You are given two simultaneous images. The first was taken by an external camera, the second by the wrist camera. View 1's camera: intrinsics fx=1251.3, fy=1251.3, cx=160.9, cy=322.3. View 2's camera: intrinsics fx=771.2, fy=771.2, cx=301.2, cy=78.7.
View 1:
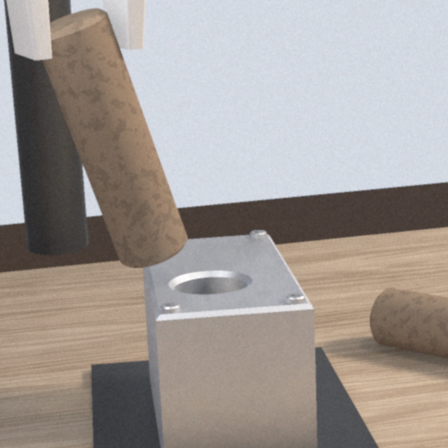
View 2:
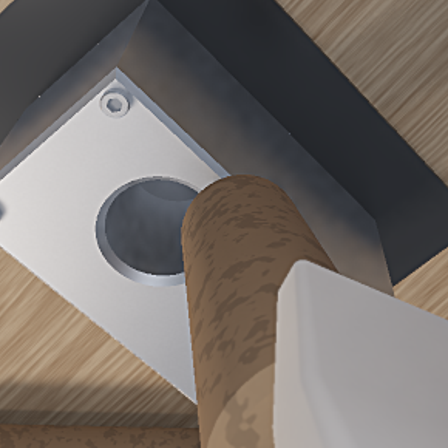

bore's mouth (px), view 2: (160, 233)

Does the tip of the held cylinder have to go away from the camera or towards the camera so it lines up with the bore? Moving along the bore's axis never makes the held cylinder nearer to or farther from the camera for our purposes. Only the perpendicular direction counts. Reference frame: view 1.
towards

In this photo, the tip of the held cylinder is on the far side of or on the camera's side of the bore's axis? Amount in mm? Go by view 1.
far side, 6.4 mm
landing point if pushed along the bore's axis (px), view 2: (241, 205)
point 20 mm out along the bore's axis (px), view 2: (149, 284)
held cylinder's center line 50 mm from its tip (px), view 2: (272, 320)

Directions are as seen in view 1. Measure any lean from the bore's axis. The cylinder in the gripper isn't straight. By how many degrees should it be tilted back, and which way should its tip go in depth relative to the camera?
8°, tip toward the camera

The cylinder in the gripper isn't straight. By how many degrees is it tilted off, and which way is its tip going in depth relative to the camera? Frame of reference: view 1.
8°, tip away from the camera
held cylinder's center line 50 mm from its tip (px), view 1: (109, 129)
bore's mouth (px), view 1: (210, 282)
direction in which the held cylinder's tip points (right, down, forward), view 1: [0.32, 0.85, 0.41]
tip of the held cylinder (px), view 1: (155, 253)
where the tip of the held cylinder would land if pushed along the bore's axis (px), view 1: (156, 280)
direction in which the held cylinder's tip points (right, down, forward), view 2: [-0.18, -0.10, 0.98]

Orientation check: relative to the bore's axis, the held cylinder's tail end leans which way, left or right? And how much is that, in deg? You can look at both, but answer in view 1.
left, 15°

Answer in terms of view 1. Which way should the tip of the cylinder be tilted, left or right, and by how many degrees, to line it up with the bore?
Left, 15 degrees
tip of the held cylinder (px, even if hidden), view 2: (240, 230)
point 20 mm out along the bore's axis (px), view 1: (207, 229)

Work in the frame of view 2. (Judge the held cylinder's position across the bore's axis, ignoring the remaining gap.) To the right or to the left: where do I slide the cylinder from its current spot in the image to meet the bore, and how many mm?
To the left, 18.3 mm

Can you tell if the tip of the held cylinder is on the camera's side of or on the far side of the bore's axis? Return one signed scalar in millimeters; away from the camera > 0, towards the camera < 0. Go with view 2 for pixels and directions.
-10.1

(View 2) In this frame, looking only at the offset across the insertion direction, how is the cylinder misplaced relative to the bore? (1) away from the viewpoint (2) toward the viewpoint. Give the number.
2

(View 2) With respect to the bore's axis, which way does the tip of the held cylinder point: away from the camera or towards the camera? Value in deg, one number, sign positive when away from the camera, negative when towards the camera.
16
